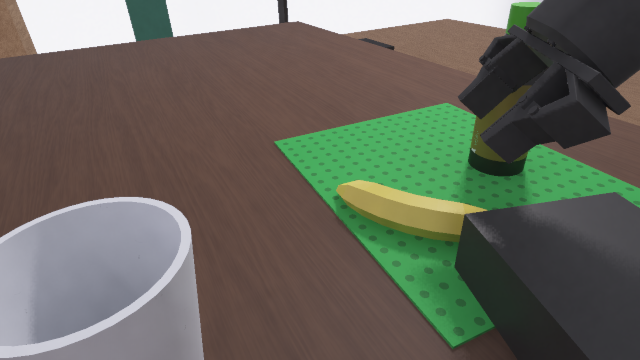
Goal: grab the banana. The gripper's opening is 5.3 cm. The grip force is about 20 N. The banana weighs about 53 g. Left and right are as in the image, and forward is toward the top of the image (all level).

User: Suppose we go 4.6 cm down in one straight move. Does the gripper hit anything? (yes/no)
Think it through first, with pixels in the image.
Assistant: Path of the gripper's tip: [480, 126] to [468, 189]
Height above the table: 8.4 cm to 3.8 cm
After 3.5 cm, a finger hits the box at [493, 210].
Answer: yes
